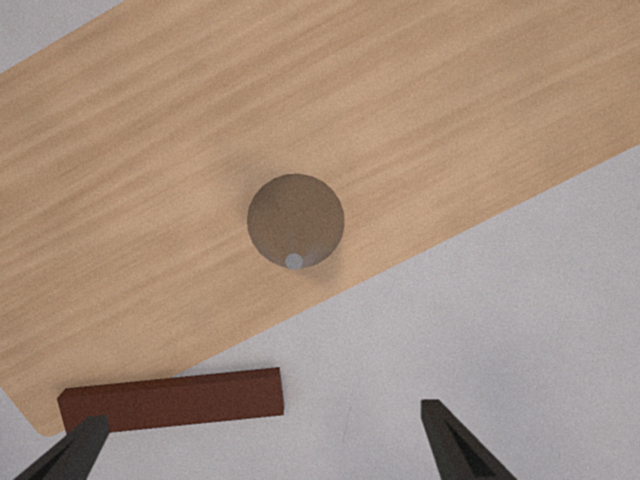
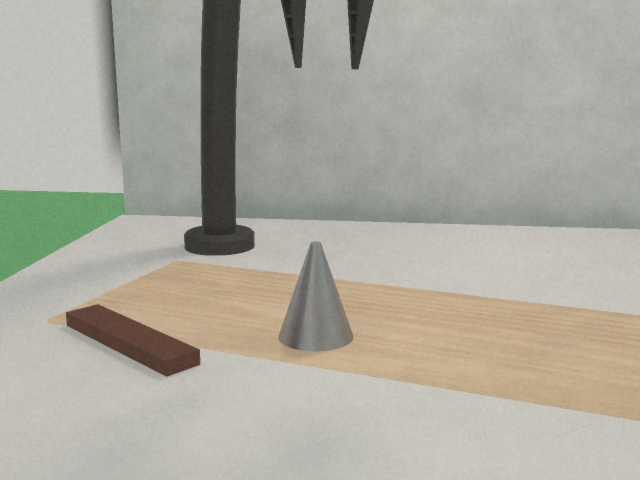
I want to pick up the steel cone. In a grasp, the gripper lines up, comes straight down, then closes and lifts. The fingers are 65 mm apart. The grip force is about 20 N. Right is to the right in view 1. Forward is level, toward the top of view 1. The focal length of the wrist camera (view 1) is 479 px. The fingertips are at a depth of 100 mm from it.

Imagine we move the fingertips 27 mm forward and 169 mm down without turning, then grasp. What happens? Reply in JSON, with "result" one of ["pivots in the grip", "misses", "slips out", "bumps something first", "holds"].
{"result": "misses"}
